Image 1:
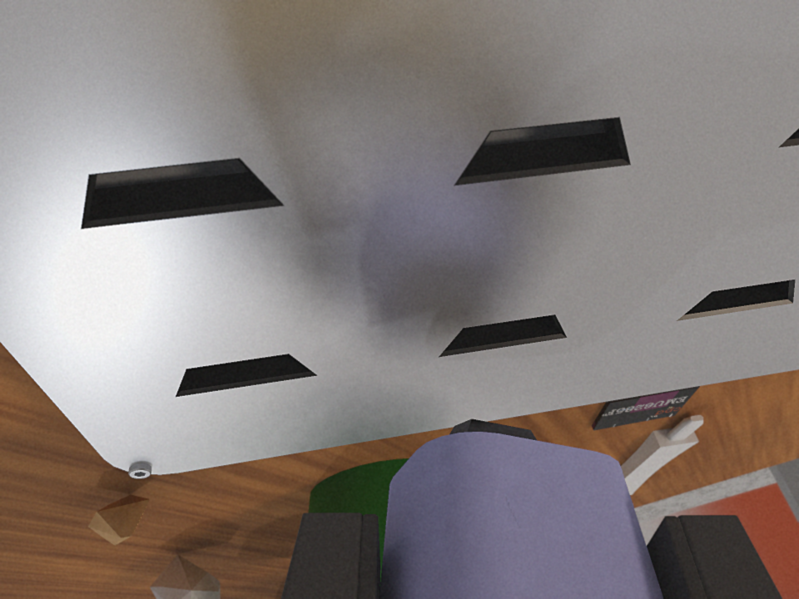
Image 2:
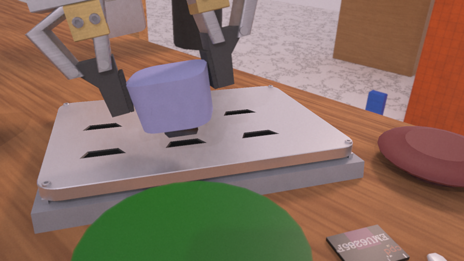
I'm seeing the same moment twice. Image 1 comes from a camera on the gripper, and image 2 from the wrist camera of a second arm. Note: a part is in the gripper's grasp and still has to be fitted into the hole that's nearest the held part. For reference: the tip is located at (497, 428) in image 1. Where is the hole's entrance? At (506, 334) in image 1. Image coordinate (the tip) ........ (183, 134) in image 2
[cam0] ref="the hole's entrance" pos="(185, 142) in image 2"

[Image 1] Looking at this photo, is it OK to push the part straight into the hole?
Not yet. Swing the part's tail end 10 degrees right and 4 degrees to the far side, pivoting on its tip. Turn it 20 degrees counterclockwise, as seen from its tail end. Shift the part 7.5 mm right and 12.7 mm to the near side. Then push it straight in.
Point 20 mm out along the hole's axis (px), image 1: (540, 427)
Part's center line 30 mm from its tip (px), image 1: (514, 592)
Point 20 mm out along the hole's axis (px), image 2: (183, 113)
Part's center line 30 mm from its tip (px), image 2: (170, 86)
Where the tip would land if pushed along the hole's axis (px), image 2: (184, 152)
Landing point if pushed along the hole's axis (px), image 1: (481, 377)
